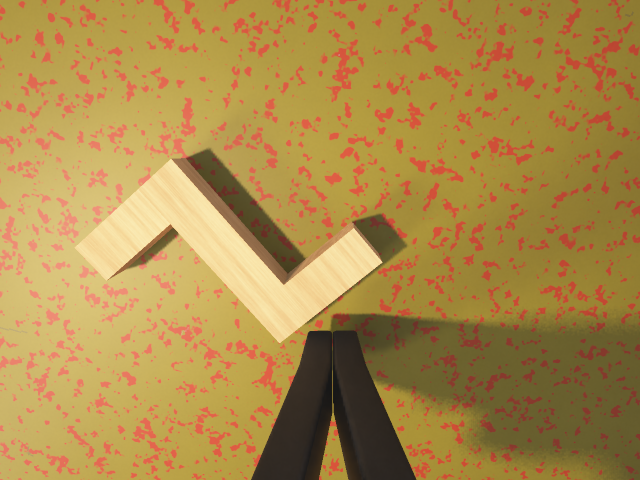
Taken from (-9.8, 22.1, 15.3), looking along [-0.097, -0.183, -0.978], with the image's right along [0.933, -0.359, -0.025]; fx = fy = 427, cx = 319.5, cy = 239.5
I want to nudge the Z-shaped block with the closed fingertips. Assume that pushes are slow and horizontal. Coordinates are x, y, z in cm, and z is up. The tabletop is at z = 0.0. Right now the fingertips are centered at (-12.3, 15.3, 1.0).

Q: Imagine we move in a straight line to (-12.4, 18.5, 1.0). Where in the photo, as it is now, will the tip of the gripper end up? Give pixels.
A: (297, 278)

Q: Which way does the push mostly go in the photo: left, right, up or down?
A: up

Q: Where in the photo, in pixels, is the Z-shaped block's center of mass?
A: (232, 250)

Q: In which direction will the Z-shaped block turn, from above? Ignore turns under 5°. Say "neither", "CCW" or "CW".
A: CCW
